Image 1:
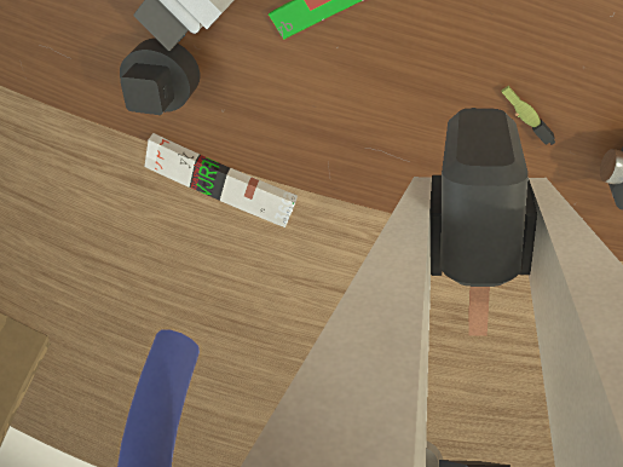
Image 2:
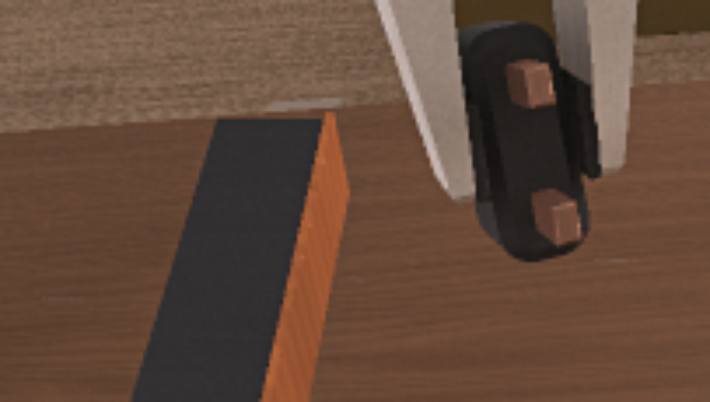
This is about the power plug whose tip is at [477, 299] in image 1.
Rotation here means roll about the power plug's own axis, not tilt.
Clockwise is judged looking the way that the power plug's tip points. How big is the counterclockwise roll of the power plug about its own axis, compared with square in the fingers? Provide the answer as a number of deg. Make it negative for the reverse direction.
-2.3
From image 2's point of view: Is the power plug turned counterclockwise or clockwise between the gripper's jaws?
Counterclockwise
